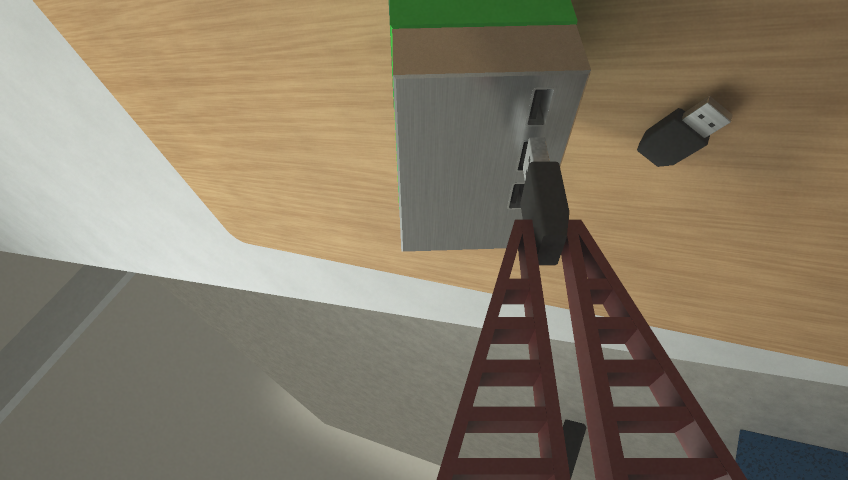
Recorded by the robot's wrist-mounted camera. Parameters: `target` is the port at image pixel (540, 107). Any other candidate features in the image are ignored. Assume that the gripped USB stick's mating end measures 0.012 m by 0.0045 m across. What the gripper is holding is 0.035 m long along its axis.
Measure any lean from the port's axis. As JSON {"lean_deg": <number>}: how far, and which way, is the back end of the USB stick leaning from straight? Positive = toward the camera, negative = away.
{"lean_deg": 5}
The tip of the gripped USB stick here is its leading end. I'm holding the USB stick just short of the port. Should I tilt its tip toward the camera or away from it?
Toward the camera.
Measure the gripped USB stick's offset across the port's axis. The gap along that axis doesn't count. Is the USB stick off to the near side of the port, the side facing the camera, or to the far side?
far
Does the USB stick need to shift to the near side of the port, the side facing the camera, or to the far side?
near
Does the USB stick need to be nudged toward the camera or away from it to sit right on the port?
Toward it
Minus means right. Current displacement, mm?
4.4 mm
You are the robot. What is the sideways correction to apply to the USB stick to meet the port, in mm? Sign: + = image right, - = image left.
+4.4 mm
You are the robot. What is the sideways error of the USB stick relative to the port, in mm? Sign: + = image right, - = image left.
-4.4 mm
